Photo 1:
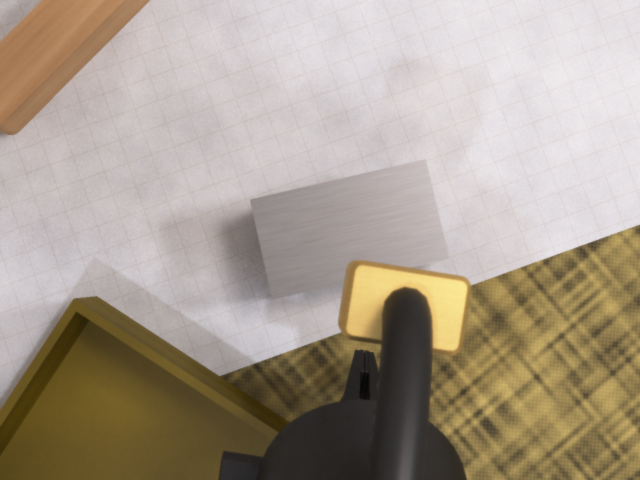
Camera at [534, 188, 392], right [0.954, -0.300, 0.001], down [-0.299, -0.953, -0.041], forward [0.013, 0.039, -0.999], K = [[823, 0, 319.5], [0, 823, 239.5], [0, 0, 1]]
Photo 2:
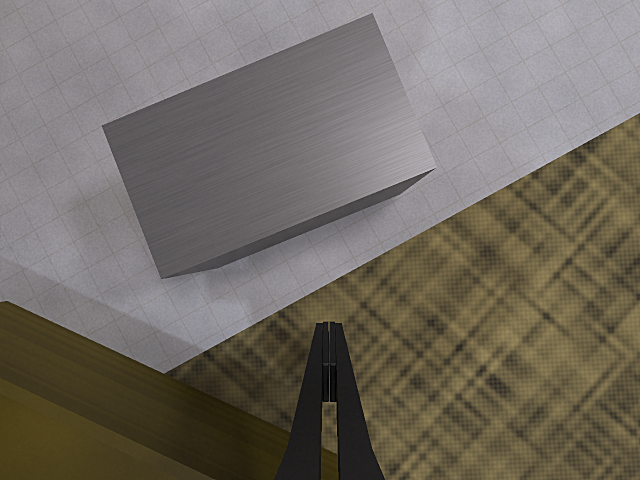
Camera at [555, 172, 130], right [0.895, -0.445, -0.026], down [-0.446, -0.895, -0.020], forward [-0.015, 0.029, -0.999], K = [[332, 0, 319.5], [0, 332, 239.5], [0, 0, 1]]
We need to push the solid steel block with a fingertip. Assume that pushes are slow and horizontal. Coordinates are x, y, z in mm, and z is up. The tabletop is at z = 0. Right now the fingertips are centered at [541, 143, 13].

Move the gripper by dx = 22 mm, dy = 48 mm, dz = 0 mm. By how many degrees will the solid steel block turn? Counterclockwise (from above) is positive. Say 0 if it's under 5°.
20

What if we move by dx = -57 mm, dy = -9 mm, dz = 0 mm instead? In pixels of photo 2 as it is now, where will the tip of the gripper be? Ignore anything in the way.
[195, 434]

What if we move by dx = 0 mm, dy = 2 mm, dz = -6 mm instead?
[325, 327]

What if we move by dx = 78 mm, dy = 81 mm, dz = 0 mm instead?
[423, 34]

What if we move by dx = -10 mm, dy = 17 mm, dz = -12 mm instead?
[286, 300]

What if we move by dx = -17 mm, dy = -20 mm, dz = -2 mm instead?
[311, 410]
